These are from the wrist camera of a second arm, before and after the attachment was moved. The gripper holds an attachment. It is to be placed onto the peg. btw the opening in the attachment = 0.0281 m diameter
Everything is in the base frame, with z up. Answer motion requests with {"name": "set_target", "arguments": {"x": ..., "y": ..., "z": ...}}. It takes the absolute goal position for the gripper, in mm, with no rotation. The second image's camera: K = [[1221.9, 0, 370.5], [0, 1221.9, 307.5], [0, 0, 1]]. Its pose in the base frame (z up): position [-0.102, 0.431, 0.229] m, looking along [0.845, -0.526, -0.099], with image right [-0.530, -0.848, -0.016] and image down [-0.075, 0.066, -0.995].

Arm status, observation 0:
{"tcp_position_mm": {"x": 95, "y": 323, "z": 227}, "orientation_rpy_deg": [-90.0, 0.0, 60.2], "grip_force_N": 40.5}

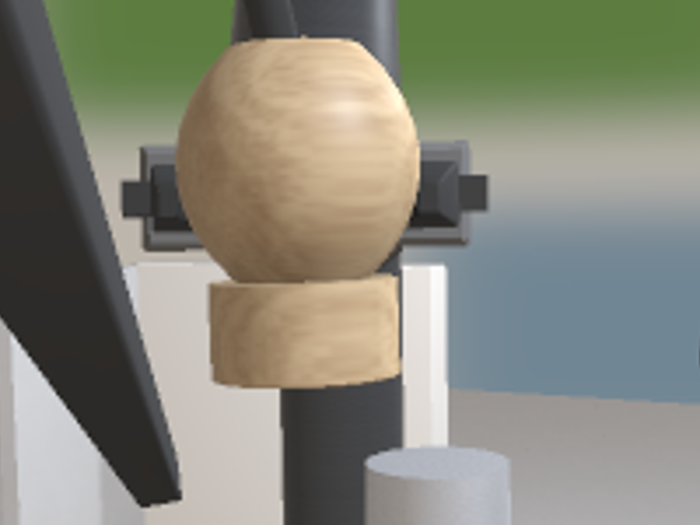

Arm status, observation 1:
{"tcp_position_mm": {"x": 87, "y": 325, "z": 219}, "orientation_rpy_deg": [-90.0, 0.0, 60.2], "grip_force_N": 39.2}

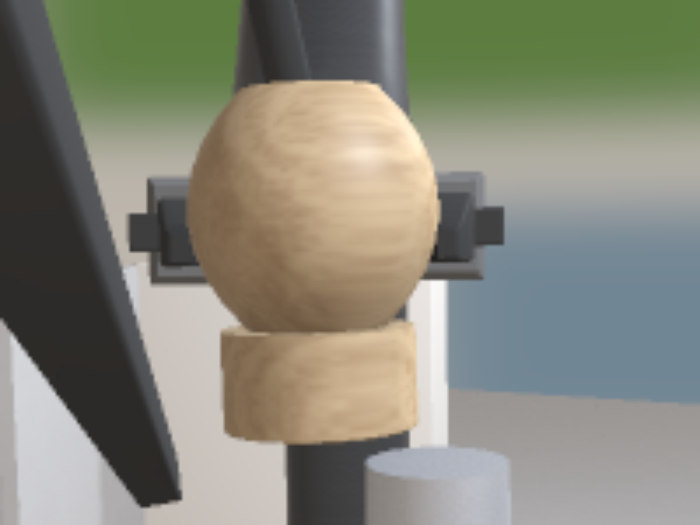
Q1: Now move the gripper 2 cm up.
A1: {"name": "set_target", "arguments": {"x": 87, "y": 325, "z": 239}}
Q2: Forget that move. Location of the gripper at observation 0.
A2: {"x": 95, "y": 323, "z": 227}
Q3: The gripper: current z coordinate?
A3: 219 mm
